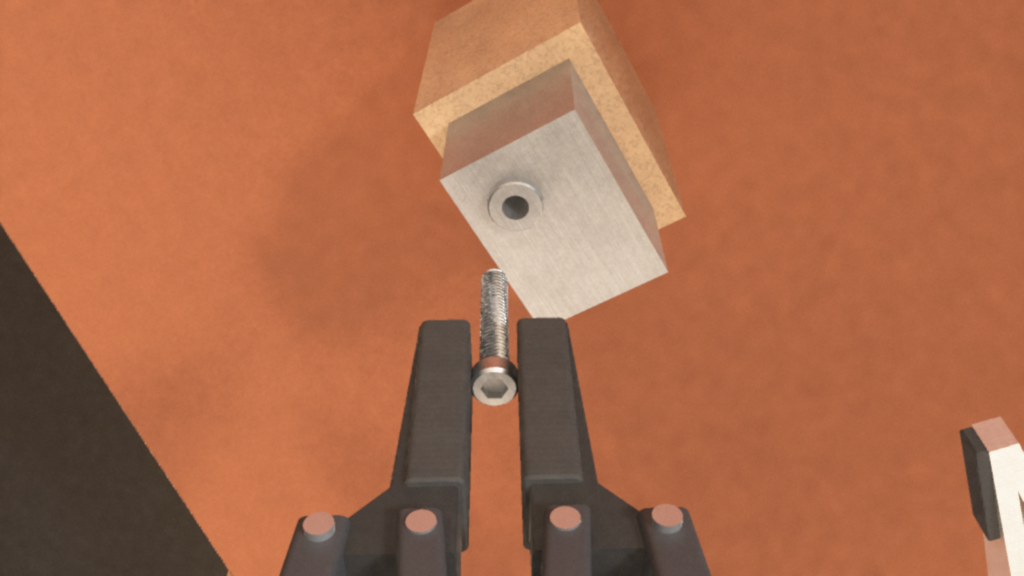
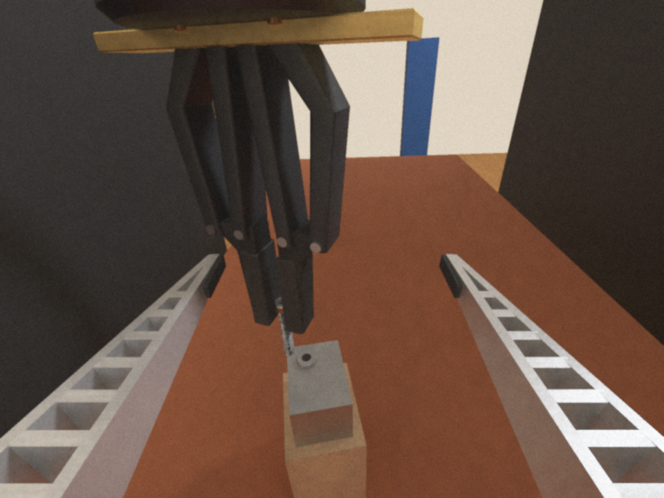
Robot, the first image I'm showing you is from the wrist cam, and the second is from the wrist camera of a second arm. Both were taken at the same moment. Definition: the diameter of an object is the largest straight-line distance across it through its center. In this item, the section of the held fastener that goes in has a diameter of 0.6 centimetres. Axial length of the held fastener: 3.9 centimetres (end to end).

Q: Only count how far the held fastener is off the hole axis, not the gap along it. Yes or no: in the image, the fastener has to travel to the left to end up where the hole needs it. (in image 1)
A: No
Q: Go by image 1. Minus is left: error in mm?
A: -4.3 mm
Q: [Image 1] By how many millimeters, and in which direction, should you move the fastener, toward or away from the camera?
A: 10.5 mm toward the camera
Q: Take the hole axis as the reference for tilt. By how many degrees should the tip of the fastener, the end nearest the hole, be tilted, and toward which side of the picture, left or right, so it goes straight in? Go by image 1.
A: 1.5° to the right
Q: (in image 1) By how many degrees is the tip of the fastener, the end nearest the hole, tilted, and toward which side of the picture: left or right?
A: 1.5° to the left
